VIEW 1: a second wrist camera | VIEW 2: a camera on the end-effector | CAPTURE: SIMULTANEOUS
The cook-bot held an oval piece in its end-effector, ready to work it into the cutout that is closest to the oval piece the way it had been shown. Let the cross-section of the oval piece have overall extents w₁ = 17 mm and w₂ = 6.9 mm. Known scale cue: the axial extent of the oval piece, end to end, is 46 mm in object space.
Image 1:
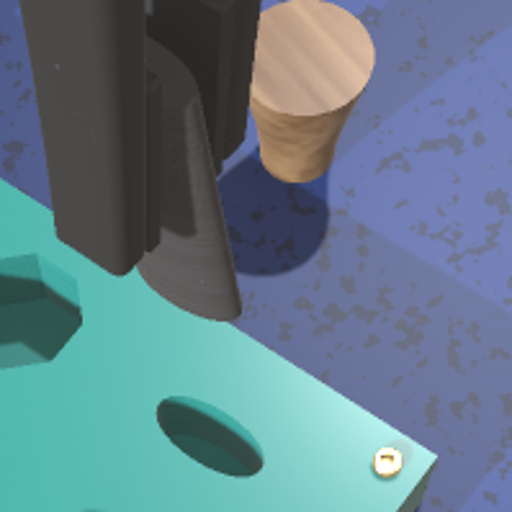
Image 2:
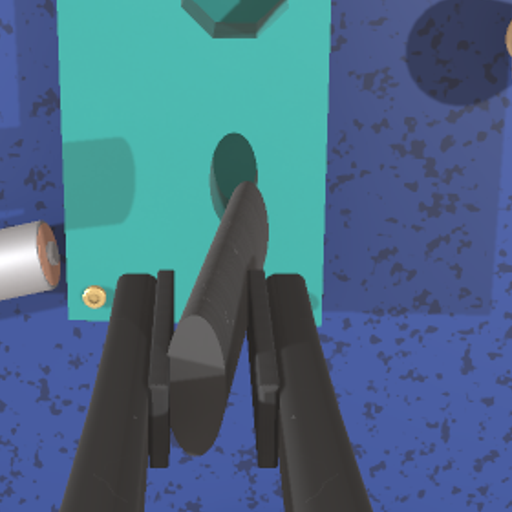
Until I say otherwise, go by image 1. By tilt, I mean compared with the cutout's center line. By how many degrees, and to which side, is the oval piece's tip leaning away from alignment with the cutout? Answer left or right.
6 degrees, right
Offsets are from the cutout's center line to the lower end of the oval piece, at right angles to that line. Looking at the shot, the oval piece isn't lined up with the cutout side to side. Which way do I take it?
Right
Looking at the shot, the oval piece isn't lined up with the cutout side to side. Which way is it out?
Left
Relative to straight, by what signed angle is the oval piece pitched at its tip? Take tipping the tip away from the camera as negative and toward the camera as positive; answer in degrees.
-4°
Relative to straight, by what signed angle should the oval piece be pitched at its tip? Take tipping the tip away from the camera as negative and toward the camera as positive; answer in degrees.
+4°
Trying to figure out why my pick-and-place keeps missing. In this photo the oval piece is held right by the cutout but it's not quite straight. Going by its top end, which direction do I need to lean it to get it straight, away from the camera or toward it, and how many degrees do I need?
Away from the camera, 4°
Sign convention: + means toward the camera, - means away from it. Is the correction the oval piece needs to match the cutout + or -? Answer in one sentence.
The correction is +.
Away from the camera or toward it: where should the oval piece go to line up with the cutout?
Toward it
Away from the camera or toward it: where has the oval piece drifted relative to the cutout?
Away from it
